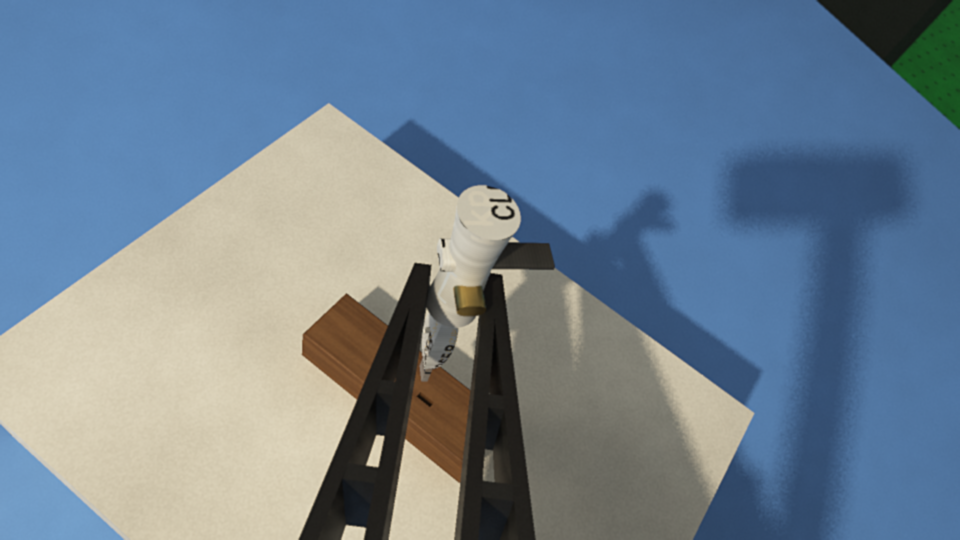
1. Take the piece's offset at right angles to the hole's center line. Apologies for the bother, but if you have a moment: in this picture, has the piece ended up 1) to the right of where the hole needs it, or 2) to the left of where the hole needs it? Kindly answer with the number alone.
2
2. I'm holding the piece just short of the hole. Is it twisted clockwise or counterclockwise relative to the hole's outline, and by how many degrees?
Clockwise, 46 degrees.
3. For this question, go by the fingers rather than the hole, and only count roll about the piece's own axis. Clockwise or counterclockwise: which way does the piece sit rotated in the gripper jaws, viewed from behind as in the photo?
Counterclockwise
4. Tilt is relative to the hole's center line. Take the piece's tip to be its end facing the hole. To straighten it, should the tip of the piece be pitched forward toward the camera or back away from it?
The tip should be pitched back away from the camera.
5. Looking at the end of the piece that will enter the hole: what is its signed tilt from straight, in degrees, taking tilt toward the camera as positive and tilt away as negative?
3°
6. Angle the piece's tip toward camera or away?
away
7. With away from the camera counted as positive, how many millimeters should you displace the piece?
-1.0 mm
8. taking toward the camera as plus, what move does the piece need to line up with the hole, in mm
+1.0 mm
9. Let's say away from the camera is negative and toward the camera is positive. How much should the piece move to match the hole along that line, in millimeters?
+1.0 mm
